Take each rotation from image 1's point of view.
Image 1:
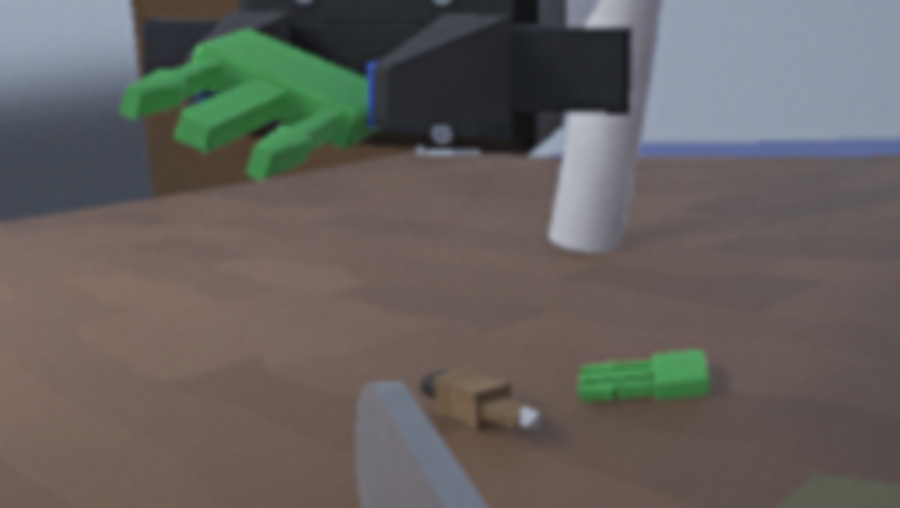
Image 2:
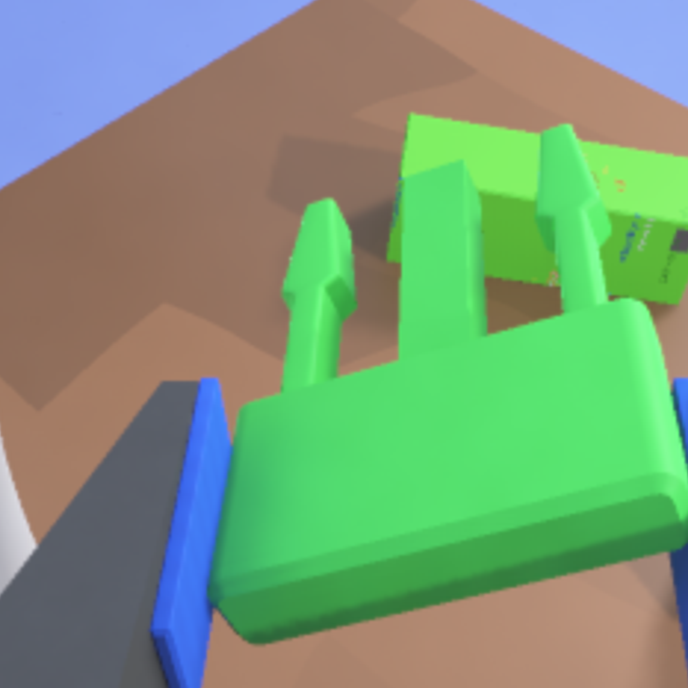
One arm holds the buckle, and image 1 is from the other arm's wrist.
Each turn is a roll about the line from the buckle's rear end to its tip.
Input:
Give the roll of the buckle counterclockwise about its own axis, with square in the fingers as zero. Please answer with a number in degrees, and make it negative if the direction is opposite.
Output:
-20

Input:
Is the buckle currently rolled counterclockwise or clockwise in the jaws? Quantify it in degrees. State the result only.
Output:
clockwise, 20°

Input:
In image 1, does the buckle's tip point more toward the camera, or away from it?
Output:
toward
